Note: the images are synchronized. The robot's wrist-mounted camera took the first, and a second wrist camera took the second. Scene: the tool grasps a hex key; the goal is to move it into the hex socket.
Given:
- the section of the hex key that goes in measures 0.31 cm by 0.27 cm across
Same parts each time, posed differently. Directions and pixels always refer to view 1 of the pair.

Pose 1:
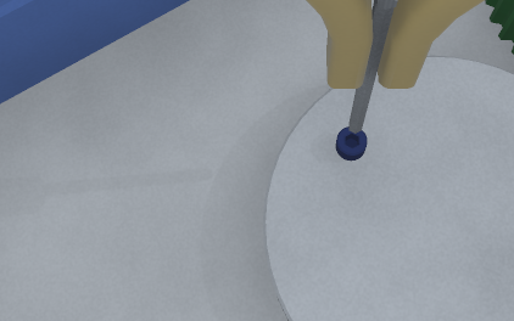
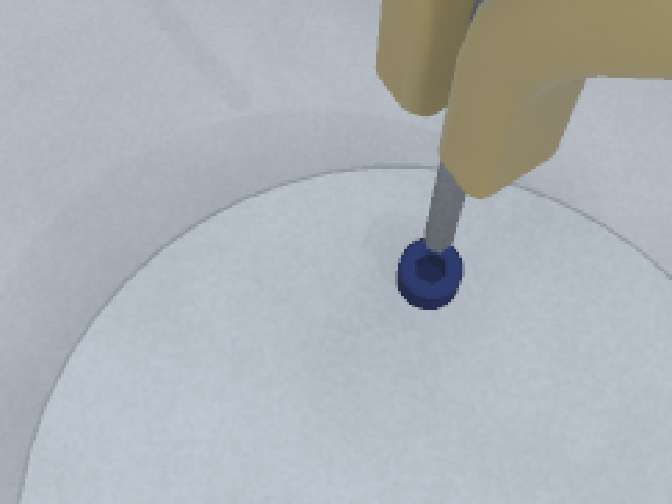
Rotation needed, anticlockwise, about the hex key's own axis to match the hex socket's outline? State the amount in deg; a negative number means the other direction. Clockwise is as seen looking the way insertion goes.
0
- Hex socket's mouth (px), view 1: [352, 140]
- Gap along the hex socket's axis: 9 mm

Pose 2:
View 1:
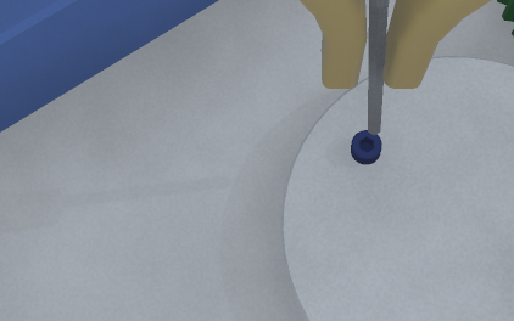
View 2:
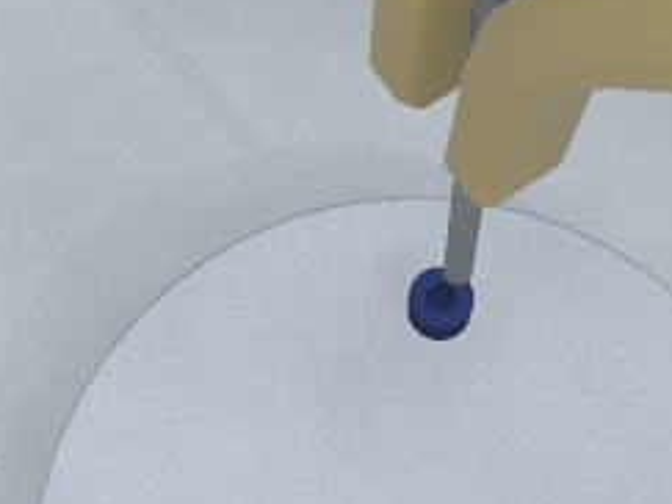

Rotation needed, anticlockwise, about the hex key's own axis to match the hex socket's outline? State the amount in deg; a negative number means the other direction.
4
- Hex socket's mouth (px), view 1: [366, 144]
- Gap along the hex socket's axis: 9 mm

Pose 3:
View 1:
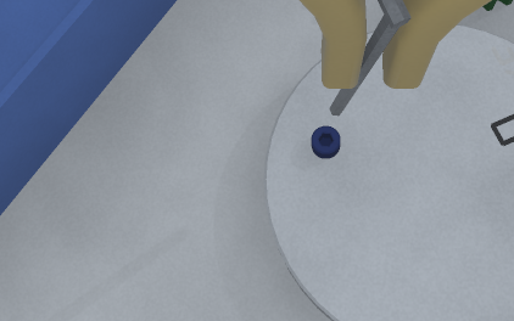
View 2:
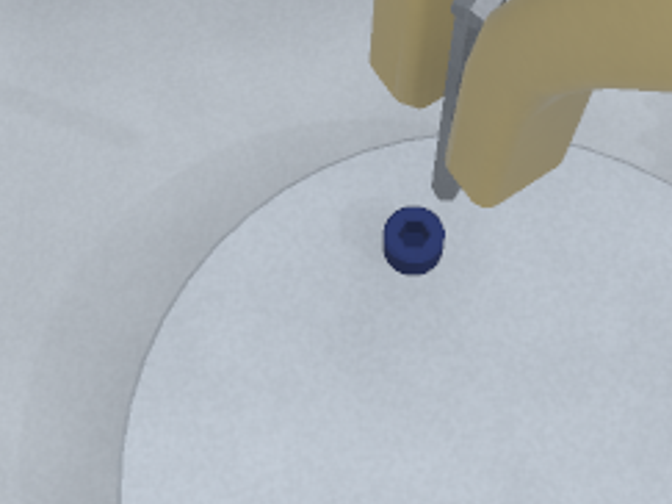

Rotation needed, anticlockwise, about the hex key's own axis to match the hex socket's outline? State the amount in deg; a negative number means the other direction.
-1
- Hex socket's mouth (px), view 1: [325, 139]
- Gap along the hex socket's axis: 16 mm
